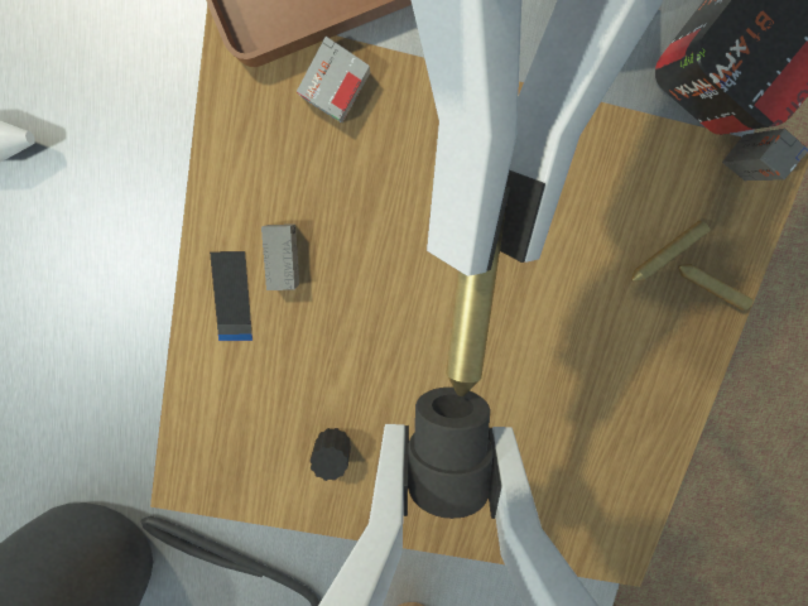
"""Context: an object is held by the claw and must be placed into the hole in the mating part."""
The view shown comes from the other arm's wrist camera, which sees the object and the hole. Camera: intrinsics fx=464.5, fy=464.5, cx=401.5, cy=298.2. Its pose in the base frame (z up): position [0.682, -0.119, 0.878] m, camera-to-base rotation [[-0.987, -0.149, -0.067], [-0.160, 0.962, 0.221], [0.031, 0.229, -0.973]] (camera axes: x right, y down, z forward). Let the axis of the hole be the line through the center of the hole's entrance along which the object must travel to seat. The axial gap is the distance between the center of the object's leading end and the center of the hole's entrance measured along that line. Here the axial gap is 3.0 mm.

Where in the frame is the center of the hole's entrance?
x=452, y=406
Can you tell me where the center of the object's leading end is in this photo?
x=460, y=394
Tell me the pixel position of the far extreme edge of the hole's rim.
x=453, y=394
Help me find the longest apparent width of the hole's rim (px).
42 px
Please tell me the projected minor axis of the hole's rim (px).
23 px
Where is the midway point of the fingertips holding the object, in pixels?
x=484, y=254
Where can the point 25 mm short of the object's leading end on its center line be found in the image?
x=474, y=292
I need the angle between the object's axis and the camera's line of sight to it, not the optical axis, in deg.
65°
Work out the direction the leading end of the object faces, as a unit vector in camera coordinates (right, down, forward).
[-0.09, 0.96, 0.25]
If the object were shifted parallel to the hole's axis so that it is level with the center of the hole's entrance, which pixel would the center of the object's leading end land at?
x=460, y=405
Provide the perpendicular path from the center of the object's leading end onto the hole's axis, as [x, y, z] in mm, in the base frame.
[1.8, 0.3, 0.2]
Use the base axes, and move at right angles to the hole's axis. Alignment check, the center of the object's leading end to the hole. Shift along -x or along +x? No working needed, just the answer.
+x
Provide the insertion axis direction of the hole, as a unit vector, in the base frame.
[-0.15, 0.98, -0.13]
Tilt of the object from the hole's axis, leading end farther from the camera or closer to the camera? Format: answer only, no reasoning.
closer
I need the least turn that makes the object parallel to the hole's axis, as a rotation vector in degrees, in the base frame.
[-6, 0, 5]
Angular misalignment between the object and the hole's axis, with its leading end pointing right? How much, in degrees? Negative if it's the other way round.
-4
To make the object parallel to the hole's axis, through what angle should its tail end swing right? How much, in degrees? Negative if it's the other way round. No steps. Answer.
-4
